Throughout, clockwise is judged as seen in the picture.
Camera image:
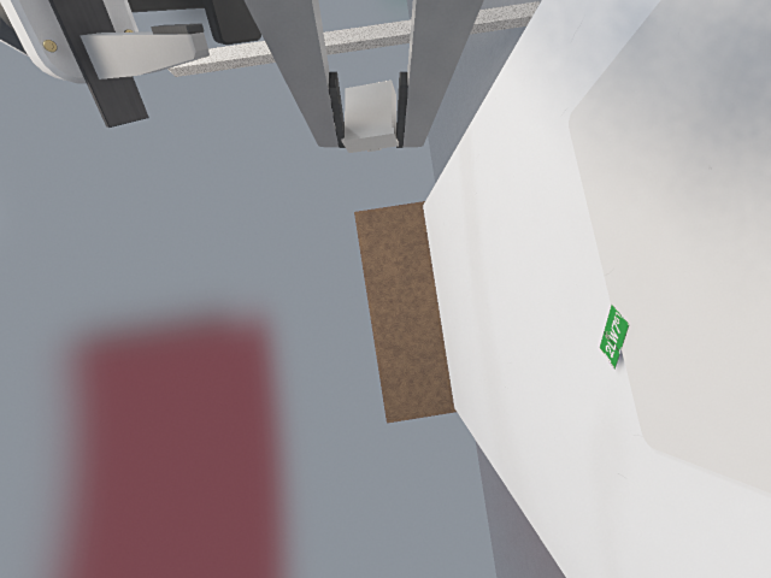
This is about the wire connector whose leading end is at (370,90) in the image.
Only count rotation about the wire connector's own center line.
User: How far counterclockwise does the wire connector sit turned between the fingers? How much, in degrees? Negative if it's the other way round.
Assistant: +14
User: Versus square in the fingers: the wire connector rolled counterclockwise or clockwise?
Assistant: Counterclockwise
